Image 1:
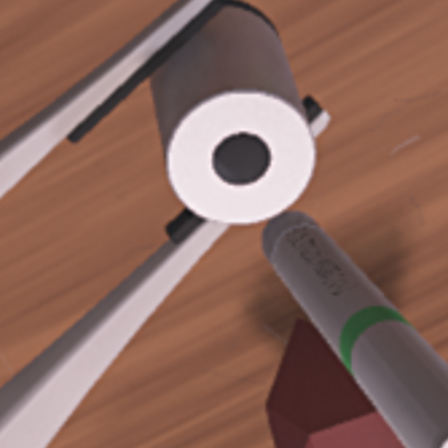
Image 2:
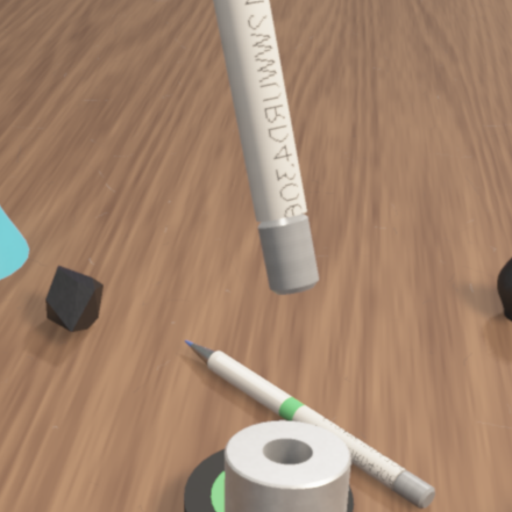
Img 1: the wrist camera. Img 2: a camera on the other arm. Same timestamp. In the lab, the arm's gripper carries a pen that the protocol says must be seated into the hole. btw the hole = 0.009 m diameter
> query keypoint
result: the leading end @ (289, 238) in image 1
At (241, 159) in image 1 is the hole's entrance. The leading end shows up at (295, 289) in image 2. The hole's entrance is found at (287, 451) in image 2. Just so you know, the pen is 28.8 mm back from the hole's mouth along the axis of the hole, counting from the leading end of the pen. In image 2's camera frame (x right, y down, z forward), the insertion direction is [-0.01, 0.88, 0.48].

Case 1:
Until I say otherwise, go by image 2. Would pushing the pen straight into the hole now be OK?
No. Tilt the pen's back end 13 deg right and 11 deg closer to the camera, pivoting on its leading end. Move the pen 4 mm closer to the camera. Then slide it straight in.
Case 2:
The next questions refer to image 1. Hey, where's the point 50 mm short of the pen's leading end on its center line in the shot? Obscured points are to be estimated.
(362, 326)
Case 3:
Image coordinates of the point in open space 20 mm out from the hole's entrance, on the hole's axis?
(258, 223)
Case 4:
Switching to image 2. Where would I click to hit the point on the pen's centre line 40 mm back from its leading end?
(247, 34)
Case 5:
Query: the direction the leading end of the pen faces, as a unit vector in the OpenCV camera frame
[0.21, 0.94, 0.28]
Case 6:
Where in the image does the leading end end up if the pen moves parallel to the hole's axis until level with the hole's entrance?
(287, 440)
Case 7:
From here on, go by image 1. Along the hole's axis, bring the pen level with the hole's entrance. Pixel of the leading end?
(262, 144)
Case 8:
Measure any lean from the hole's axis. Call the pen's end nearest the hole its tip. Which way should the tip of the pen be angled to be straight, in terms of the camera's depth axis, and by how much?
Toward the camera, 17°
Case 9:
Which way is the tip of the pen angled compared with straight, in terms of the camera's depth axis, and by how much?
Away from the camera, 17°
